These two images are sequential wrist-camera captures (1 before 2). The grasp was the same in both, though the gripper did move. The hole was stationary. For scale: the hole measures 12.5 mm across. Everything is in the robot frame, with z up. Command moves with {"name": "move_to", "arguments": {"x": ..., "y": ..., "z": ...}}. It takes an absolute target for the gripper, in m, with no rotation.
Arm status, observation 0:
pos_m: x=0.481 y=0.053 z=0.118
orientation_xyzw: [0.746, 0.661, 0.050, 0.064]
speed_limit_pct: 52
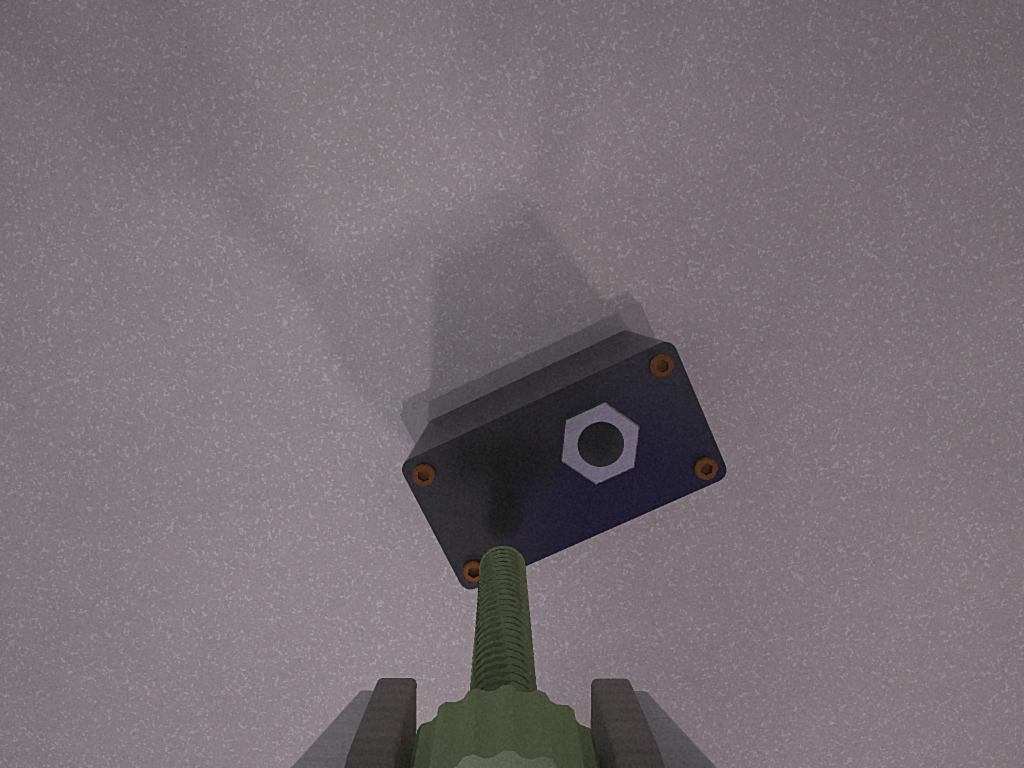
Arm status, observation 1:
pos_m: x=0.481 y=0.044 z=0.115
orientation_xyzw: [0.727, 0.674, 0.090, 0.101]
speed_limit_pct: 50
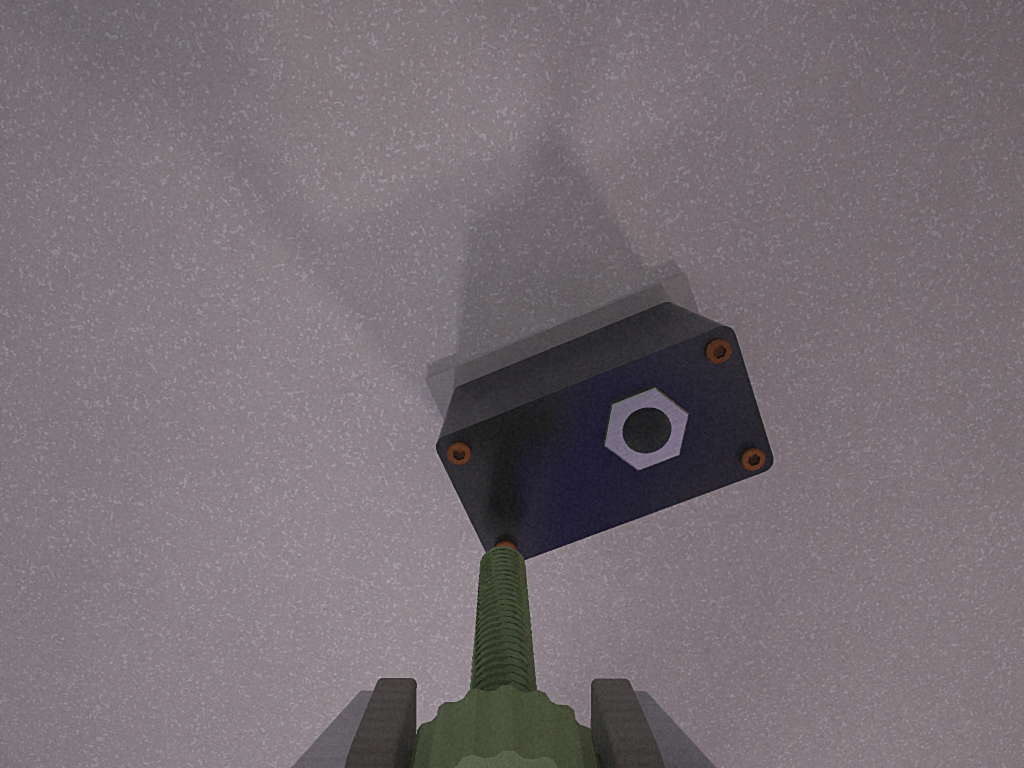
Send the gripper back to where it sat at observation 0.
{"name": "move_to", "arguments": {"x": 0.481, "y": 0.053, "z": 0.118}}
